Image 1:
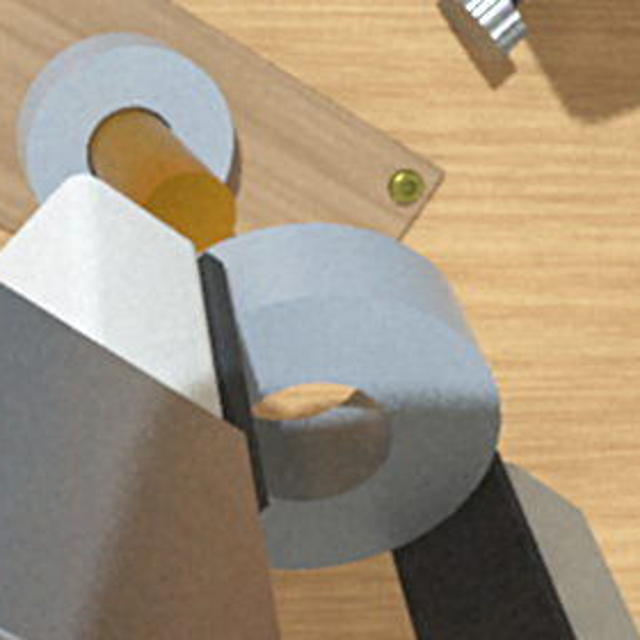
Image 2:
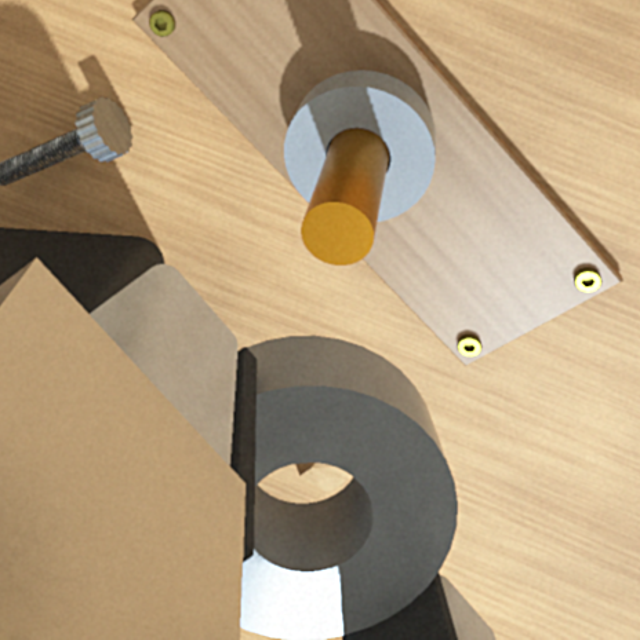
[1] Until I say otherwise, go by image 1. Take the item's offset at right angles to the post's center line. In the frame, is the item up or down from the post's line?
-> It's up from the line in the frame.
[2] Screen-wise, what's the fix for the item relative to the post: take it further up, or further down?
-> Take it further down on the screen.
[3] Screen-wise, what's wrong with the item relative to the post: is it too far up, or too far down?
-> It's too far up on the screen.
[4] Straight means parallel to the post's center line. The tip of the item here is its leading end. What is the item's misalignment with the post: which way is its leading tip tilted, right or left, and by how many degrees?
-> Right, 10 degrees
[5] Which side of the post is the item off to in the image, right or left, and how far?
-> Left, 3.1 mm
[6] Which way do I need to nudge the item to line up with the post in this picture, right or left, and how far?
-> Right, 3.1 mm
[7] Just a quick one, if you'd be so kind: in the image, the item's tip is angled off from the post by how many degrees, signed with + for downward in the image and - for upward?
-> -13°
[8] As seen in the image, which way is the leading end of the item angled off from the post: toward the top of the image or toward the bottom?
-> top
